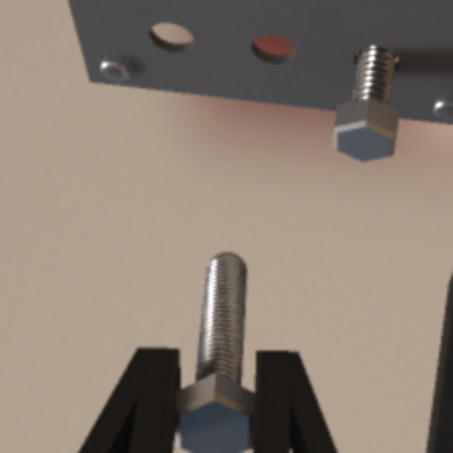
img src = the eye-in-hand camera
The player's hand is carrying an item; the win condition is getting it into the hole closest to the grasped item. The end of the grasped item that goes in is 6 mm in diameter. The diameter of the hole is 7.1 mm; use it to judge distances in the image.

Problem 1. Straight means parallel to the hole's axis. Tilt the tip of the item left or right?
Right
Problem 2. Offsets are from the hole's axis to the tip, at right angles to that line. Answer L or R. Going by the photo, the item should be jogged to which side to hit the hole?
R
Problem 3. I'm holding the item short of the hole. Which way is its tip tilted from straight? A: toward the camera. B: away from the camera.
B
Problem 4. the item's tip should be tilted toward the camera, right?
yes
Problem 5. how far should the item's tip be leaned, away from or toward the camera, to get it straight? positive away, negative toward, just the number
-34°
